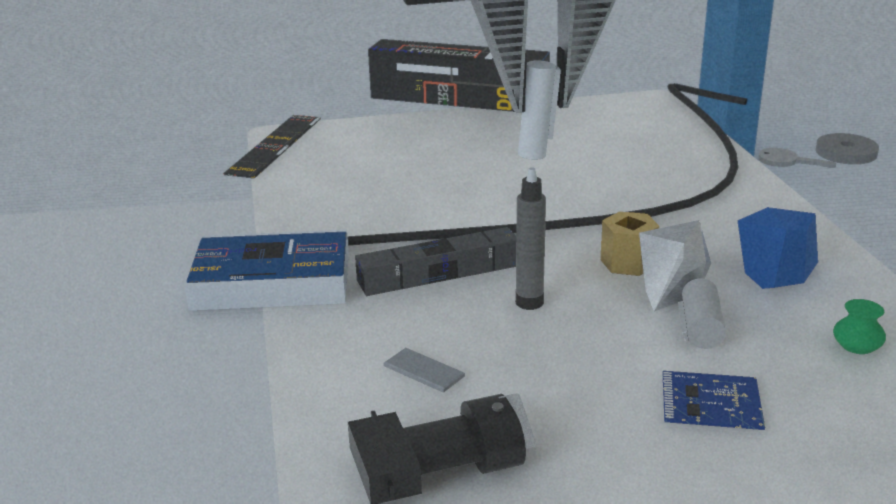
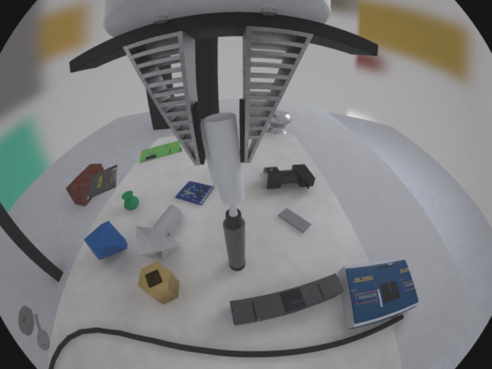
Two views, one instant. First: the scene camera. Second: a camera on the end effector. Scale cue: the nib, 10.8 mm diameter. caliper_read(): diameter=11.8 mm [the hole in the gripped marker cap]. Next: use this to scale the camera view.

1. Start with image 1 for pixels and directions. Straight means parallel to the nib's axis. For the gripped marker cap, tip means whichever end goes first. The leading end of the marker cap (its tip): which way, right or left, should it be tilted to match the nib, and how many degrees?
Right, 5°
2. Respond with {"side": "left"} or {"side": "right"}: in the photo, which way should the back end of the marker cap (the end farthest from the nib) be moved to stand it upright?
{"side": "left"}
